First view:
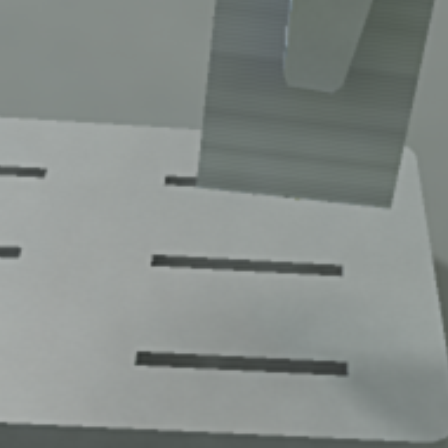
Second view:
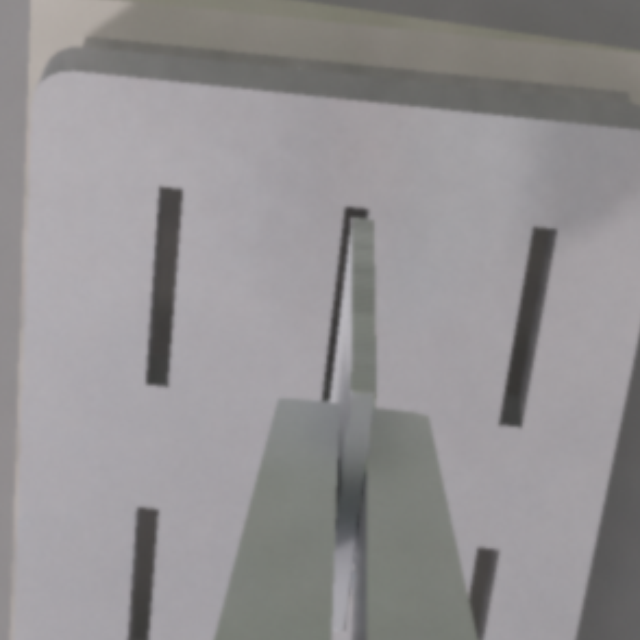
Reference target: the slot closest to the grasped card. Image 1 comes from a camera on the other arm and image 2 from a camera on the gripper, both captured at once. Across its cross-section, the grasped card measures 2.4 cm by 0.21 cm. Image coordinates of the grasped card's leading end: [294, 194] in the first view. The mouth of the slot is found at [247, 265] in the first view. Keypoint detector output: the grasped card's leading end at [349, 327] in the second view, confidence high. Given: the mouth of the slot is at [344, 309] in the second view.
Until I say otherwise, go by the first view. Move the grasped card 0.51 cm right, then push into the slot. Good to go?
No. That move goes the wrong way. Tilt the grasped card's tail end 3.4° left, pivoting on its leading end. Shift the grasped card 0.51 cm left. Then slide it straight in.
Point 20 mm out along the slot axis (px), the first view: [256, 130]
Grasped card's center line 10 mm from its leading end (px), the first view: [304, 125]
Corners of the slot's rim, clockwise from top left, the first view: [152, 254], [342, 265], [343, 276], [150, 265]
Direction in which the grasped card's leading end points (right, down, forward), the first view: [-0.14, 0.83, 0.53]
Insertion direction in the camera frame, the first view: [-0.09, 0.85, 0.52]
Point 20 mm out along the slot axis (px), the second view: [338, 420]
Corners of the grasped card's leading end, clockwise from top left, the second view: [352, 216], [374, 218], [347, 433], [326, 430]
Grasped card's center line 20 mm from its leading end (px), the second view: [348, 437]
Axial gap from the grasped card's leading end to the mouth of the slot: 1.14 cm
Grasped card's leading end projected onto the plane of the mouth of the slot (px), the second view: [352, 268]
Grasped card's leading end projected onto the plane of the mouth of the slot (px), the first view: [287, 269]
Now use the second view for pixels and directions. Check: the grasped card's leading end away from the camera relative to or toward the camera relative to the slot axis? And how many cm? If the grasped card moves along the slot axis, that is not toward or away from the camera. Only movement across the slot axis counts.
Toward, 0.51 cm
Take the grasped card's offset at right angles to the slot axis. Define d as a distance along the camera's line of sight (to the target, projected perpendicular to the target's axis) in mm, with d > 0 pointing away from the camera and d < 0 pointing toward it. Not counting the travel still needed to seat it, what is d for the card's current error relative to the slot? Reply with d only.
-5.1
